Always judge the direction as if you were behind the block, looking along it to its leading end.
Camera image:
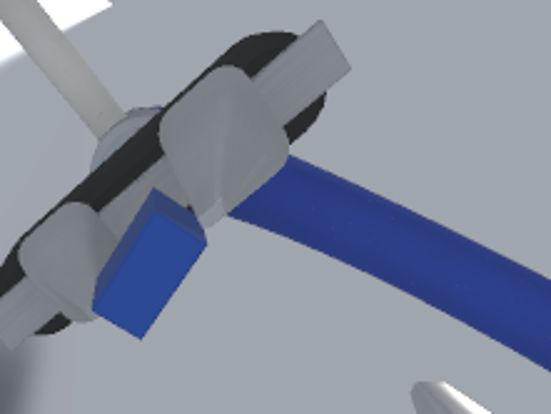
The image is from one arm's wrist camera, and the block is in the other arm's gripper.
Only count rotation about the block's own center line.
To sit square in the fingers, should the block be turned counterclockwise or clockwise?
Counterclockwise
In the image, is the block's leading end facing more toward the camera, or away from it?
Toward
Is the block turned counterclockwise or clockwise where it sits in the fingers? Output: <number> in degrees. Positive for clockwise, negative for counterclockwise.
18
